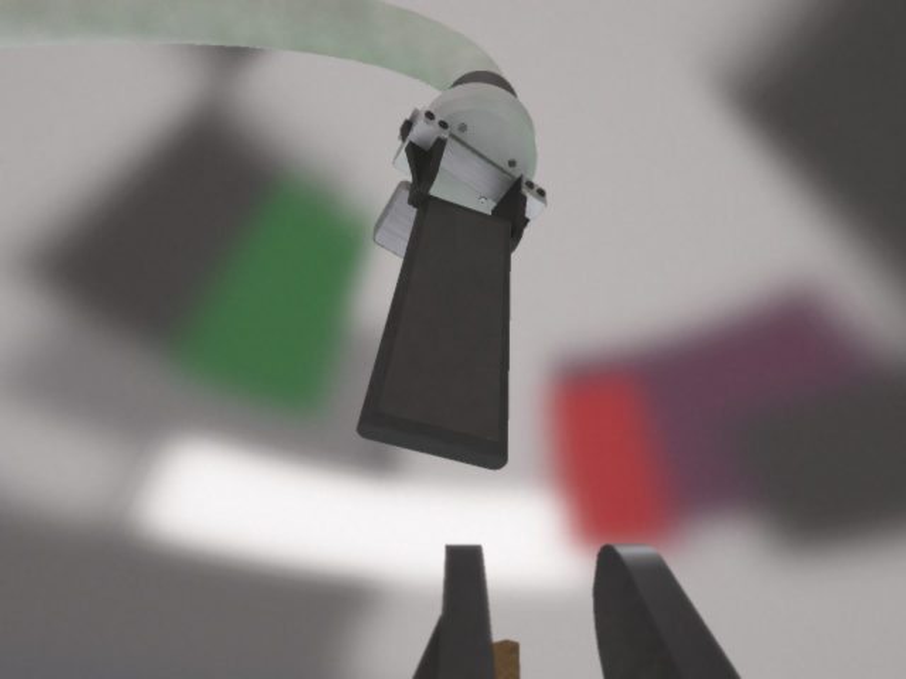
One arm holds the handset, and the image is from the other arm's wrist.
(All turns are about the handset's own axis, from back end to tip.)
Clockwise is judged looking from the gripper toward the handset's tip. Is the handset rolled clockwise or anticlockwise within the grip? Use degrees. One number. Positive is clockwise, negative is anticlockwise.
+15.4

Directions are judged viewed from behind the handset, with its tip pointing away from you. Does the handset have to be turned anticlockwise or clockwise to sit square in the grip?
Anticlockwise

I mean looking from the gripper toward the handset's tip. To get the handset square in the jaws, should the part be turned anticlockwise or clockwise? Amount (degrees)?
15.4 deg anticlockwise

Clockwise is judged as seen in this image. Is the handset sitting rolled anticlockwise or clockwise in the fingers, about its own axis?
Anticlockwise
